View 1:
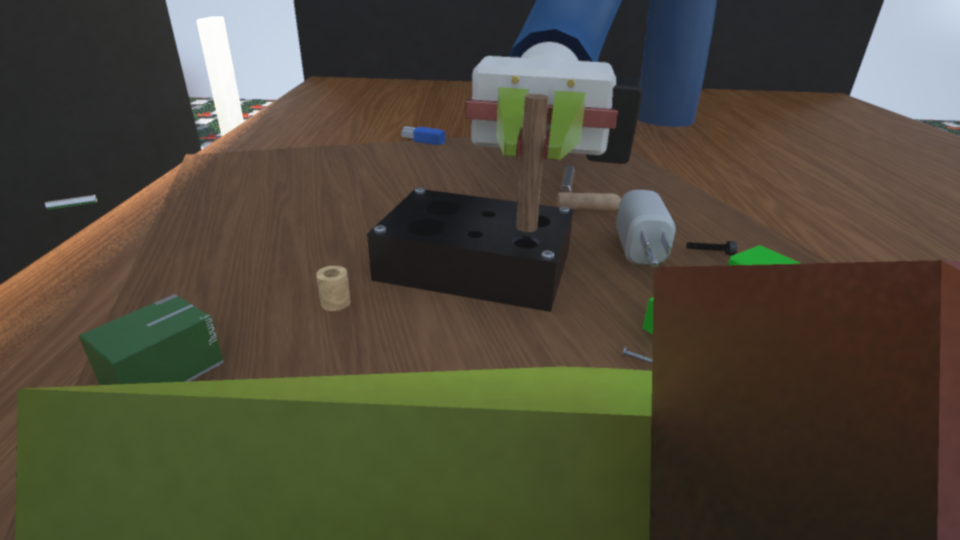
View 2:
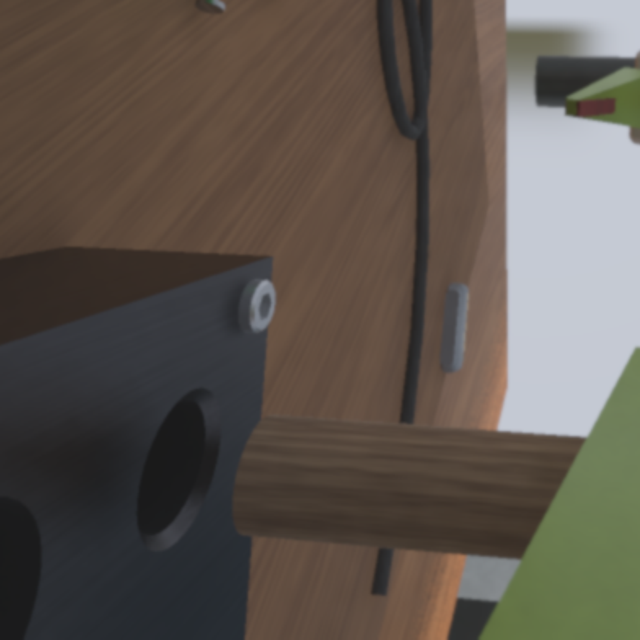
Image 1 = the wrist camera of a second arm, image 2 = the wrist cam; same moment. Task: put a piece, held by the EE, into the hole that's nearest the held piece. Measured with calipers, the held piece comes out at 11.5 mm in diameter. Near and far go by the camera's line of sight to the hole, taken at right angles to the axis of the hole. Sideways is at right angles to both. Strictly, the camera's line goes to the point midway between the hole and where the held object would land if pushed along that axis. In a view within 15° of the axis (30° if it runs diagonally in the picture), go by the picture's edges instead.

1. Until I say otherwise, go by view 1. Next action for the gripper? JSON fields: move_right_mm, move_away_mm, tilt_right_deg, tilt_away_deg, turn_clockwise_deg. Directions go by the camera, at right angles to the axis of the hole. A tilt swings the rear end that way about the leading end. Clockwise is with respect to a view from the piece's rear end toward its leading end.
{"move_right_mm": 0.1, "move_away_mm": 0.0, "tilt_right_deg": 0, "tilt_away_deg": 0, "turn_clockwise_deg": 0}
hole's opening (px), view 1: x=525, y=241
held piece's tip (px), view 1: x=526, y=227
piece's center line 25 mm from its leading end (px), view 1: x=530, y=184
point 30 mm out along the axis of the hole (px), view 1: x=529, y=191
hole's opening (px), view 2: x=183, y=465
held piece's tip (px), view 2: x=259, y=472
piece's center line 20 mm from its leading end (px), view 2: x=438, y=486
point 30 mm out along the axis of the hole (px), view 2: x=448, y=486
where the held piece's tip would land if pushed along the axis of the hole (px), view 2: x=183, y=466
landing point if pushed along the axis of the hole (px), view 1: x=525, y=241
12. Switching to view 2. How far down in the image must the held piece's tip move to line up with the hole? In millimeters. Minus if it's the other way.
0
